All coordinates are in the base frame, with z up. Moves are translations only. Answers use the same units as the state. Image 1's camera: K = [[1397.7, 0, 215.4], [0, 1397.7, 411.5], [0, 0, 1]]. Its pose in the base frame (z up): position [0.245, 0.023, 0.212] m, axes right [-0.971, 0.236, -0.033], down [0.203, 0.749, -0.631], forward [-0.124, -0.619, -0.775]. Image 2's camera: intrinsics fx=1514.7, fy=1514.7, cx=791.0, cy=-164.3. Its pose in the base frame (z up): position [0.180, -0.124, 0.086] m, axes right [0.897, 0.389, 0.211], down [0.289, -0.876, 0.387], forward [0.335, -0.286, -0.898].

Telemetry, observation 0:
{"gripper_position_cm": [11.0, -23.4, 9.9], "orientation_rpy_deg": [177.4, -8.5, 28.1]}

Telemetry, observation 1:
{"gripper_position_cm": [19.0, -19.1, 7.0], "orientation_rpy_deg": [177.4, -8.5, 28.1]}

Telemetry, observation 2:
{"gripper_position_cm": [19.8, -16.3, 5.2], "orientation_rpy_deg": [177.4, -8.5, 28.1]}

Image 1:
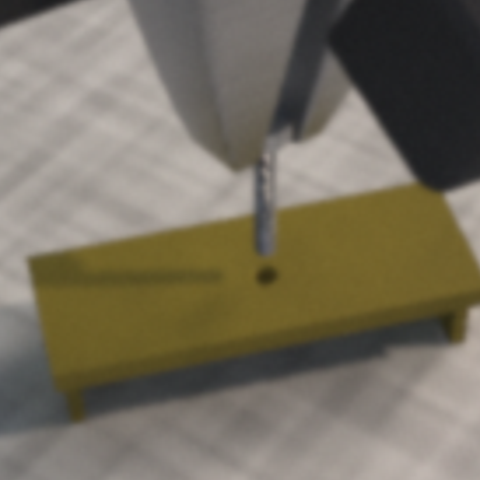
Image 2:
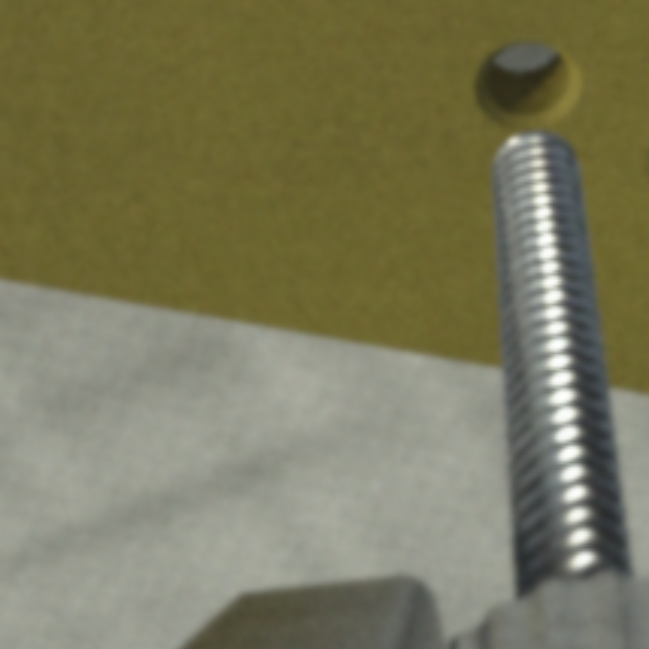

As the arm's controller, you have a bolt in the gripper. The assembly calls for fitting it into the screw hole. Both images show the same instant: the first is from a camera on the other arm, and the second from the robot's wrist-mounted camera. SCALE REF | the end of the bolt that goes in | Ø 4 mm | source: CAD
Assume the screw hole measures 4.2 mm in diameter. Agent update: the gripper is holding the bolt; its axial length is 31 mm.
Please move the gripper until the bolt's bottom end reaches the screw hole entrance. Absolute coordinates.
[19.8, -16.3, 4.5]
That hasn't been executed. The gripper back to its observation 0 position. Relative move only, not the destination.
[-8.8, -7.1, 4.7]
